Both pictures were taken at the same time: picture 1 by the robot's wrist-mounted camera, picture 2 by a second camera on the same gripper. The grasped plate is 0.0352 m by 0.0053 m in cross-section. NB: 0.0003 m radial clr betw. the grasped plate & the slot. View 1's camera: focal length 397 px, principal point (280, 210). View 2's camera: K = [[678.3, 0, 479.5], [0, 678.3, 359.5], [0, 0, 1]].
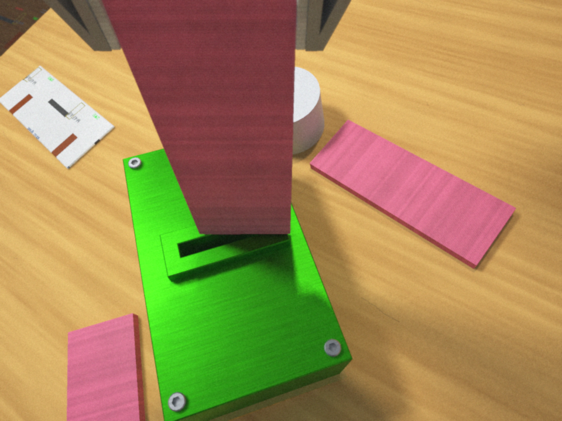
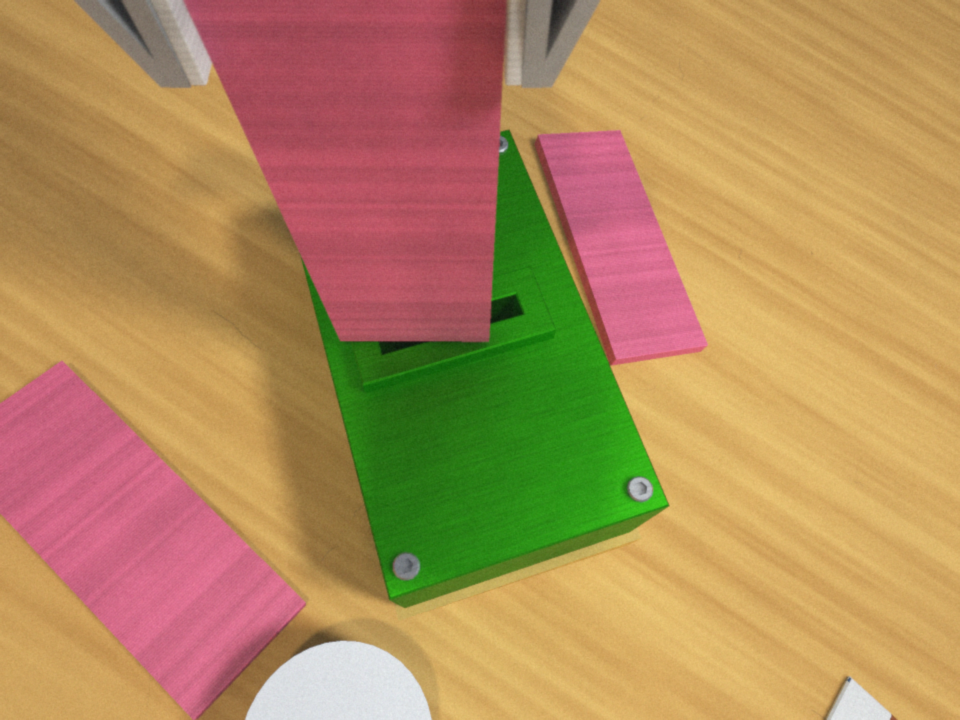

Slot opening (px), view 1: (224, 237)
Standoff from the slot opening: 2 mm
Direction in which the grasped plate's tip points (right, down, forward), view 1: [0.01, 0.50, 0.87]
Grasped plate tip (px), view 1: (245, 228)
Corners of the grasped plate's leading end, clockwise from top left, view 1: (201, 222), (290, 221), (290, 234), (199, 234)
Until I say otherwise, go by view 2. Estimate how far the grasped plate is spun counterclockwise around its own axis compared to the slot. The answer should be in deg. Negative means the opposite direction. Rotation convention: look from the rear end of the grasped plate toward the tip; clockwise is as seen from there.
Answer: -18
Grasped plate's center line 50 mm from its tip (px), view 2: (391, 211)
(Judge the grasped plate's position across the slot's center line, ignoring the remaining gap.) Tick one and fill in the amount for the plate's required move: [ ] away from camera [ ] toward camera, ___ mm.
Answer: Away from camera, 2 mm
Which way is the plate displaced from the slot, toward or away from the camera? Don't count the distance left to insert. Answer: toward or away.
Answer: toward
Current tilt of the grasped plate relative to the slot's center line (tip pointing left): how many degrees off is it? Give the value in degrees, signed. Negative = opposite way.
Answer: -1
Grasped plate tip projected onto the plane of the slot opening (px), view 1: (245, 230)
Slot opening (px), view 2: (450, 322)
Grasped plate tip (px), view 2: (415, 331)
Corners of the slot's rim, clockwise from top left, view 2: (375, 332), (515, 293), (523, 313), (381, 353)
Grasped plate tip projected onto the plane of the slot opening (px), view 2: (415, 334)
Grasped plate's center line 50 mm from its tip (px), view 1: (230, 146)
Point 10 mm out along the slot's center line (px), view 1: (220, 225)
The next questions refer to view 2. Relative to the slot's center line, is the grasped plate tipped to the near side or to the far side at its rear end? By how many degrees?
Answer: Near side, 1°
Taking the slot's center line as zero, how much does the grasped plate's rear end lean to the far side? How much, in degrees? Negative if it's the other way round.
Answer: -1
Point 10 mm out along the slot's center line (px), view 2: (449, 304)
